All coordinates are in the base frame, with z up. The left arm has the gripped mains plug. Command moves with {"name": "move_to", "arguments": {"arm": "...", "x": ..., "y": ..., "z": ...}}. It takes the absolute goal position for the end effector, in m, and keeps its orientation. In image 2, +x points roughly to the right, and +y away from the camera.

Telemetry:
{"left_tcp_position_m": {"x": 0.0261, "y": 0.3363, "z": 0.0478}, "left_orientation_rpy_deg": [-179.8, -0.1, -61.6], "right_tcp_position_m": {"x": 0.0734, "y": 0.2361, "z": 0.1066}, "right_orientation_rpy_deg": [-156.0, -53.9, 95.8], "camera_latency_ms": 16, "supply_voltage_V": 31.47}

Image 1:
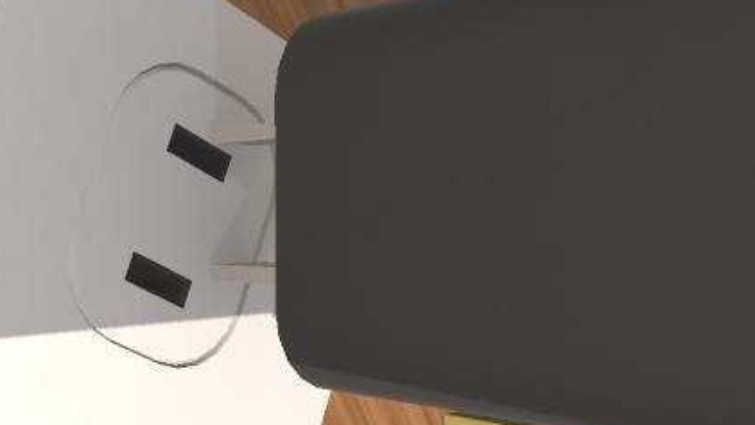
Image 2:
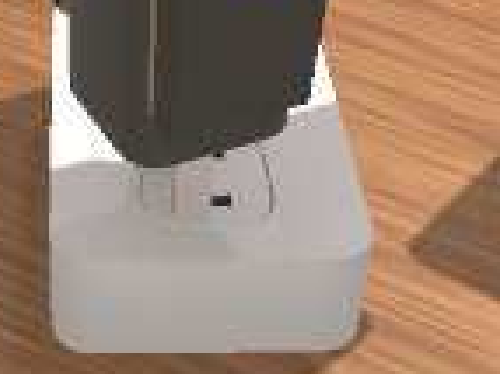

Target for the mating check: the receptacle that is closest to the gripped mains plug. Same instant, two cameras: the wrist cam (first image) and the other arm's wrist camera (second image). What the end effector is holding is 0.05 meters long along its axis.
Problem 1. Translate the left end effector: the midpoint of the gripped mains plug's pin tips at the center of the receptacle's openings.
{"name": "move_to", "arguments": {"arm": "left", "x": 0.0313, "y": 0.3403, "z": 0.0476}}
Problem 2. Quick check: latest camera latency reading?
16 ms
